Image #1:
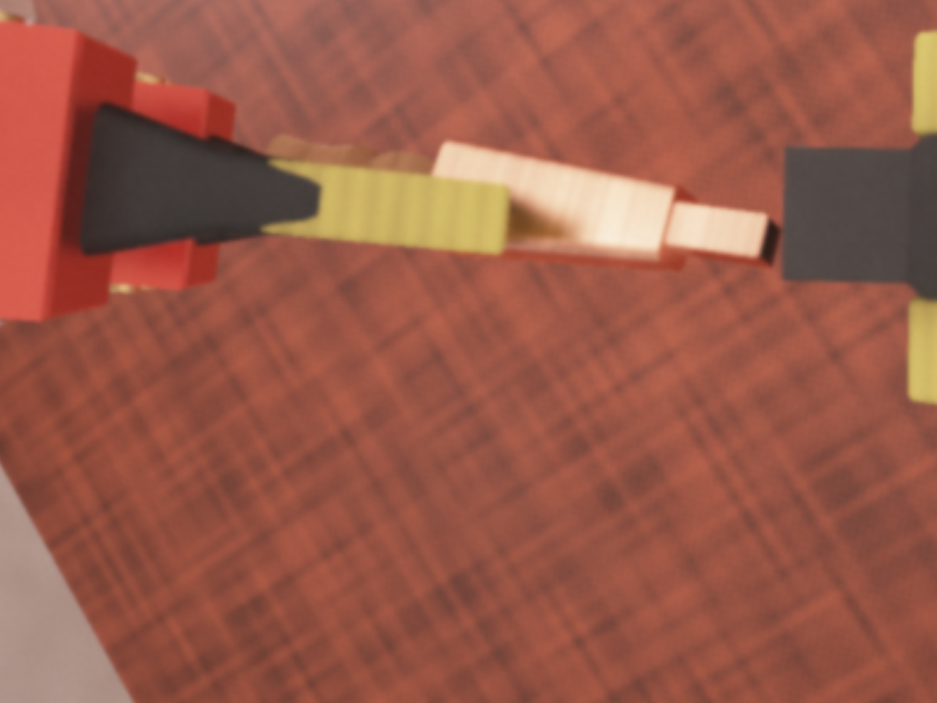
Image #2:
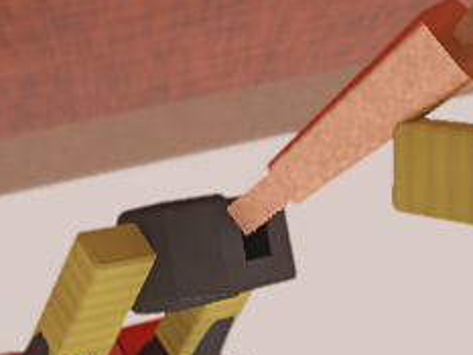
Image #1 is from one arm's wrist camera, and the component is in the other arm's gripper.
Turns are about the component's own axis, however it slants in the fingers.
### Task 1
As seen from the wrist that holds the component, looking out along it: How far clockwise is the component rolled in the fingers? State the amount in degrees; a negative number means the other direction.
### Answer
-13
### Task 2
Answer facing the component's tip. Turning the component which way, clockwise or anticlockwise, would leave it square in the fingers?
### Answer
Anticlockwise
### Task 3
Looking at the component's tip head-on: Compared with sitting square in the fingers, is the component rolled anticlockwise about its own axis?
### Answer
No
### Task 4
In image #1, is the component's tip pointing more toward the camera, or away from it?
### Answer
Toward
